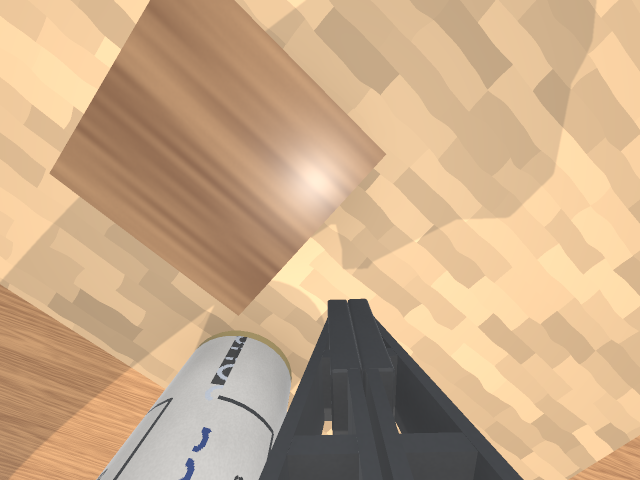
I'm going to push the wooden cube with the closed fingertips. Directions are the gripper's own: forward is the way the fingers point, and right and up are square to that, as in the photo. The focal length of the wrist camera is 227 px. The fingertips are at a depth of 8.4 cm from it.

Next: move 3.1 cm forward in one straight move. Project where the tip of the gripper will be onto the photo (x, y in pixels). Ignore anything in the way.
[340, 287]

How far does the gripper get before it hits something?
All the way

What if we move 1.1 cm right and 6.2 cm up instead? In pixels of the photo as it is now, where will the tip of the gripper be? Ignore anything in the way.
[381, 143]

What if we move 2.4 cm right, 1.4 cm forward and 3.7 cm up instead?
[404, 215]

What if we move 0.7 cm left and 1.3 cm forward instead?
[326, 306]

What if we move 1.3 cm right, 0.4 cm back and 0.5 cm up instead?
[385, 316]
